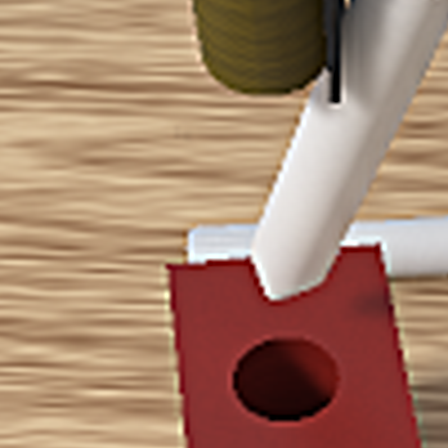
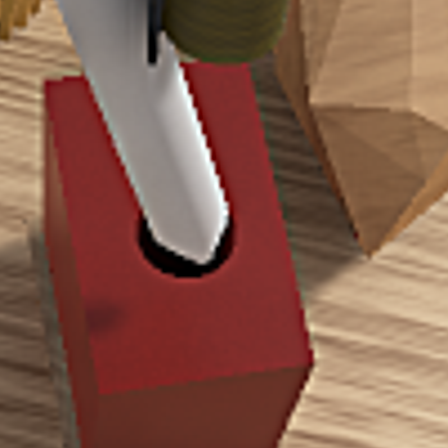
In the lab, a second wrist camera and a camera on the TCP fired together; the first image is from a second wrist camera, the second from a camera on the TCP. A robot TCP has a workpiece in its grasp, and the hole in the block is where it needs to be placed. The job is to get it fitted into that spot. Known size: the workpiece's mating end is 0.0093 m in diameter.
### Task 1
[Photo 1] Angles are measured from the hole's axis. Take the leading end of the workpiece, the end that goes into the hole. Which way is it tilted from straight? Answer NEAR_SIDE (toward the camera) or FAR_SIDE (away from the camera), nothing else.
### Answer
FAR_SIDE
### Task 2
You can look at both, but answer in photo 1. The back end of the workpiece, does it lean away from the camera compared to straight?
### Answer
No
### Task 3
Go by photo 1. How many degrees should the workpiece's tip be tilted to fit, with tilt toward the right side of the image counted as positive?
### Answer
16°
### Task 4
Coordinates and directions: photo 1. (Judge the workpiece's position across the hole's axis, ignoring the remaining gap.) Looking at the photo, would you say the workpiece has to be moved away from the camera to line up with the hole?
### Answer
No
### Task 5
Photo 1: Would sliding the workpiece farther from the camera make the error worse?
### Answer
Yes
